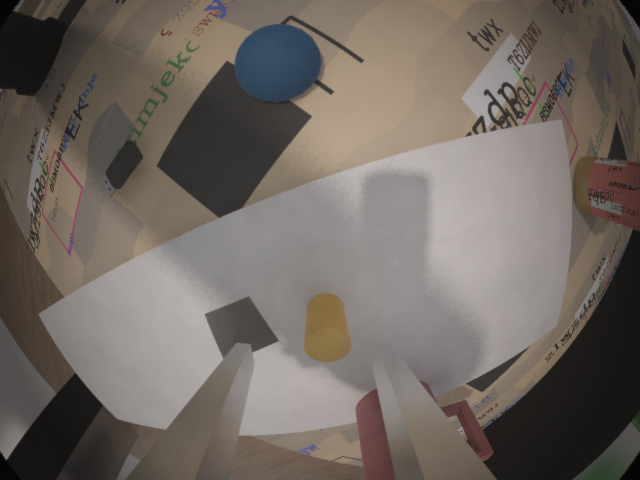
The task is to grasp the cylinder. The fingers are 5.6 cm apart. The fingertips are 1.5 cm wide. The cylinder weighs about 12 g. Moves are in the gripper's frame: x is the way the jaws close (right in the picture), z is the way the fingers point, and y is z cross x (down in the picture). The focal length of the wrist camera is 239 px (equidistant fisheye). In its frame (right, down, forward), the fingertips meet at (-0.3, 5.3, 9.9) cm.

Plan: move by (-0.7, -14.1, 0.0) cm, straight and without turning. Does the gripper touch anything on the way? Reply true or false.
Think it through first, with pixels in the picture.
Path of the gripper's tip: (312, 355) to (288, 16)
Height above the table: 4.0 cm to 4.0 cm
Nothing is in the way.
Answer: false
